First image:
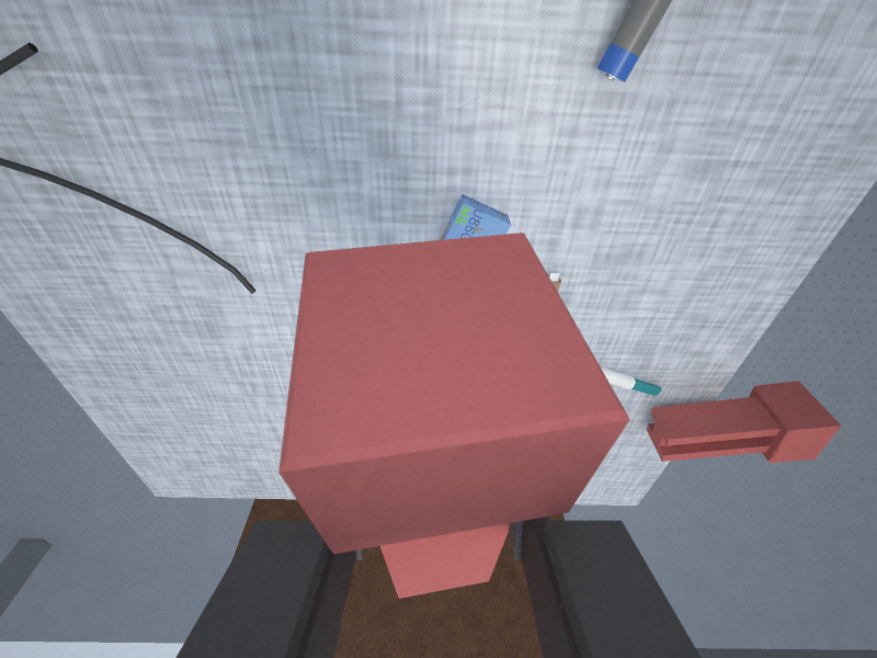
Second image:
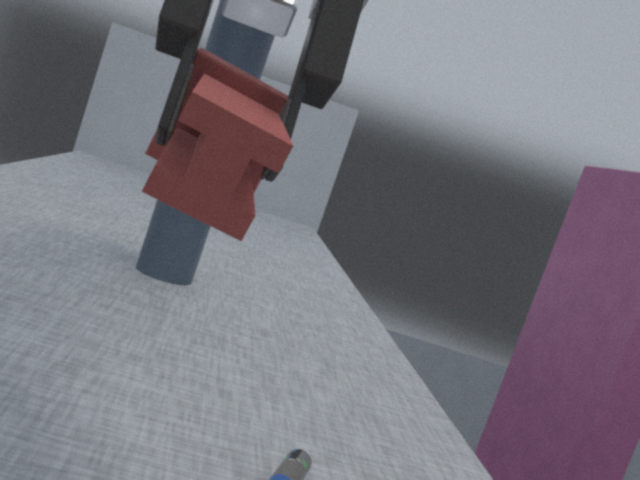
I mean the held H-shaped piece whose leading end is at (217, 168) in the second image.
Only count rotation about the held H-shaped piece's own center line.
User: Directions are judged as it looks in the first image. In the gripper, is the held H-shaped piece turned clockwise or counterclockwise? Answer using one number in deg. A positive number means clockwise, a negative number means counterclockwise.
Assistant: -9.2
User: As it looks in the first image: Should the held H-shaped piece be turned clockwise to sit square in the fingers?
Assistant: Yes
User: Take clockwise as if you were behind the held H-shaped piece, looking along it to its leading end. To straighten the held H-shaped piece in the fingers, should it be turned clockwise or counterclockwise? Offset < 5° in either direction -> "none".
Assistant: Clockwise
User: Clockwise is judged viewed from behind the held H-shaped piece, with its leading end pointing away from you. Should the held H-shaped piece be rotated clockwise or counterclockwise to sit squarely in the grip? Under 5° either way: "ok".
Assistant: Clockwise
